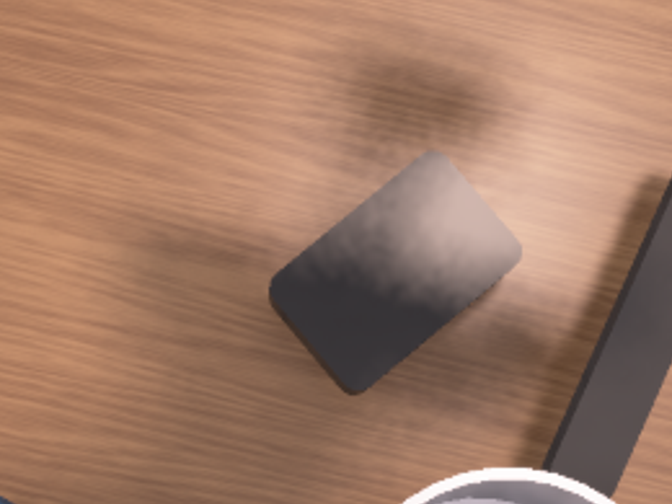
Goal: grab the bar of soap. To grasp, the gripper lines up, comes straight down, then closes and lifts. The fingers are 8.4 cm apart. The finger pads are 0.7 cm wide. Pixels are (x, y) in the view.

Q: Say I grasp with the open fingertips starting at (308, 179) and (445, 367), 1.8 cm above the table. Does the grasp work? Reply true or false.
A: true
